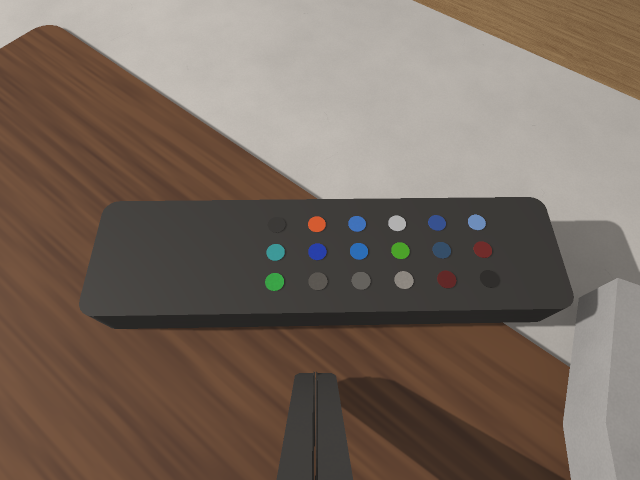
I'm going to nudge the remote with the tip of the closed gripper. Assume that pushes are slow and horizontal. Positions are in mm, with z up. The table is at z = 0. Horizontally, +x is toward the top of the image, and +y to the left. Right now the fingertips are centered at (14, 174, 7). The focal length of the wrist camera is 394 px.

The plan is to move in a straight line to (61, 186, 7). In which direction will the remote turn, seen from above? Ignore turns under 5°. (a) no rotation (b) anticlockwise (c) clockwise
c

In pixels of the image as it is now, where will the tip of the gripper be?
(286, 259)

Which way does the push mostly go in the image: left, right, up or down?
up

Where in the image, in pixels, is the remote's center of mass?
(327, 261)

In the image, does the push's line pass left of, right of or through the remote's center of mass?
Left of it

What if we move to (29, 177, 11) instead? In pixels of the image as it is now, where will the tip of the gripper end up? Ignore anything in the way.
(307, 335)

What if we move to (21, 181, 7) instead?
(297, 358)
